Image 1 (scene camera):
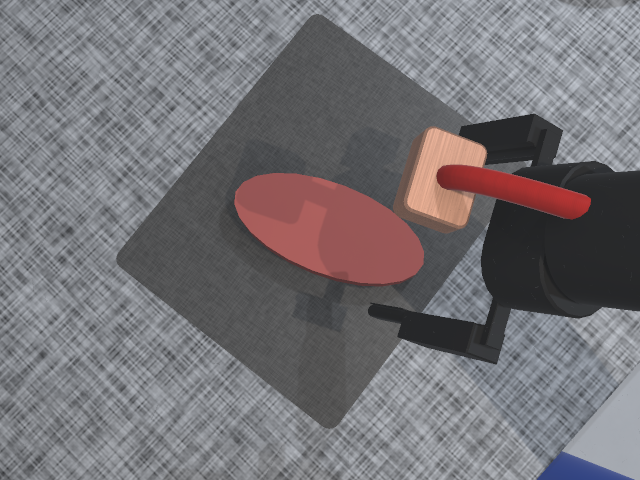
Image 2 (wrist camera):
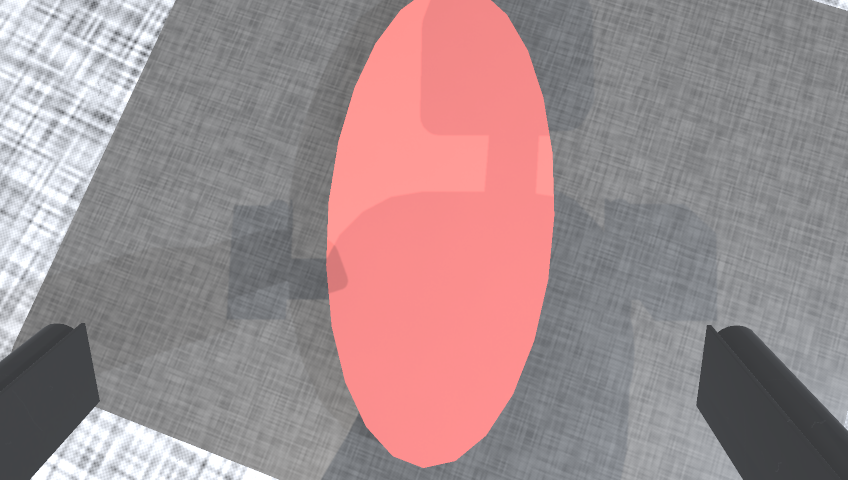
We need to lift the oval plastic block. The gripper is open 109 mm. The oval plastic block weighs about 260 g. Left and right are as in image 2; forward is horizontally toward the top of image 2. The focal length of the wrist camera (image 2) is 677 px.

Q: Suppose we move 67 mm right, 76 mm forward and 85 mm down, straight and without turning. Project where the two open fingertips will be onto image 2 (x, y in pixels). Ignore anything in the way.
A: [453, 129] and [796, 127]

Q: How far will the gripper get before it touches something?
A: All the way
